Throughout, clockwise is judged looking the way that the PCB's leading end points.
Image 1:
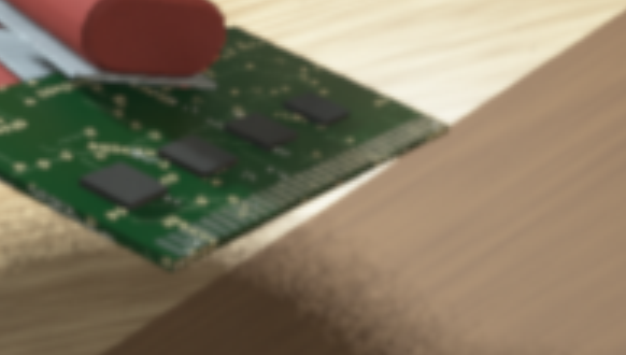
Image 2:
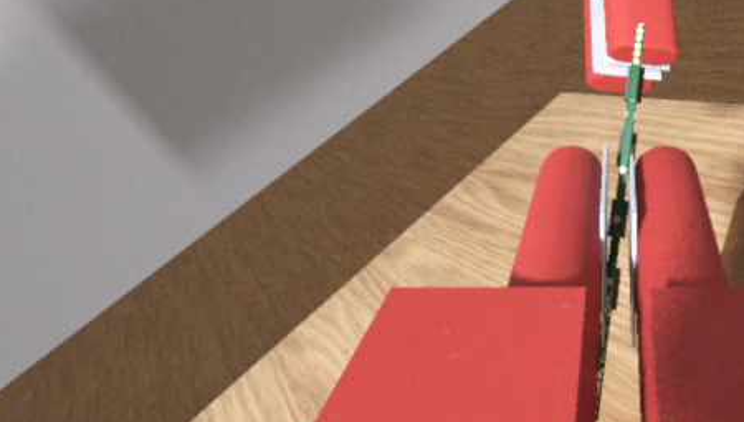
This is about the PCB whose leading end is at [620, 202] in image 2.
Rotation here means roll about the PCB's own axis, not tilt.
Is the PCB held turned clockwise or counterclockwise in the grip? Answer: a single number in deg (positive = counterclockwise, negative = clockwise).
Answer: -7
